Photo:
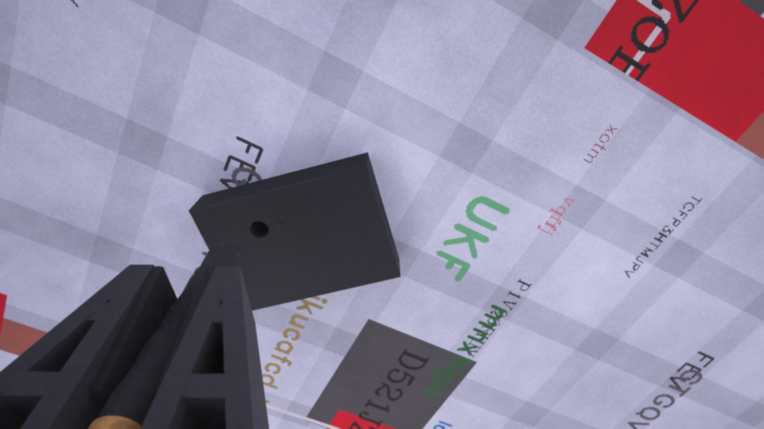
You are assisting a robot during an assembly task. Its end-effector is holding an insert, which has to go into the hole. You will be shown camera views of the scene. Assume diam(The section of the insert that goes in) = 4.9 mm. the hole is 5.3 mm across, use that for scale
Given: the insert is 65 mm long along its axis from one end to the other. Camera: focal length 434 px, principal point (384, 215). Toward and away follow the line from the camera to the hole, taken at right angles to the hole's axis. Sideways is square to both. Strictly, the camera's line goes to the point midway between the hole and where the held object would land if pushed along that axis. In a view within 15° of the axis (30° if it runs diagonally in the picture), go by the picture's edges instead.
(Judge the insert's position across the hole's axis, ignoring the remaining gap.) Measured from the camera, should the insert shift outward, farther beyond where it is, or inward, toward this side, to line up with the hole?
Outward
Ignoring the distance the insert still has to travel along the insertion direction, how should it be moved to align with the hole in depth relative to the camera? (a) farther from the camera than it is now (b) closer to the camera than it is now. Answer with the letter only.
a
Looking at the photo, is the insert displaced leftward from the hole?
Yes
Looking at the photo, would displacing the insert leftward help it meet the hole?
No
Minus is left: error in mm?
-4.0 mm
